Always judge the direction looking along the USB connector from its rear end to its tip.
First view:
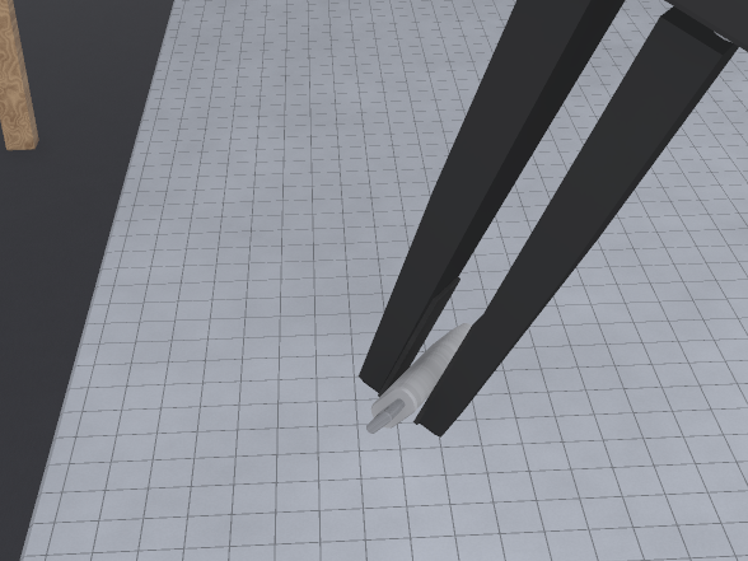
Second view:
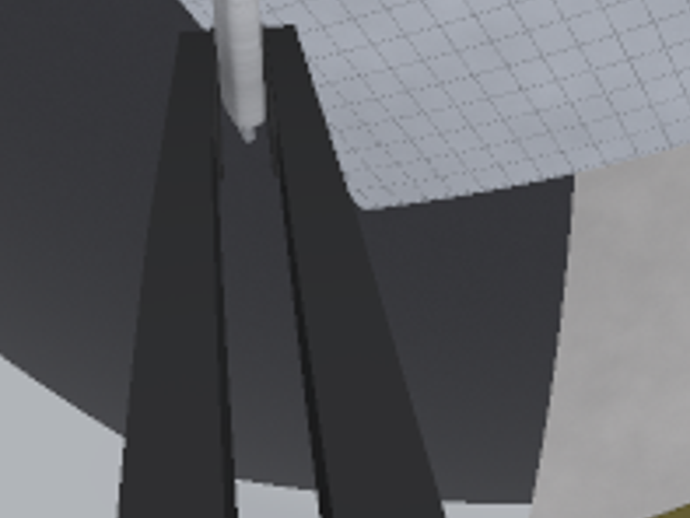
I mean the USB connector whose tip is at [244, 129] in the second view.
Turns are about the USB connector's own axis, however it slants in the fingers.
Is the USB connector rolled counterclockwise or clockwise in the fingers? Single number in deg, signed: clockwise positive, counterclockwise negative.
-17.7
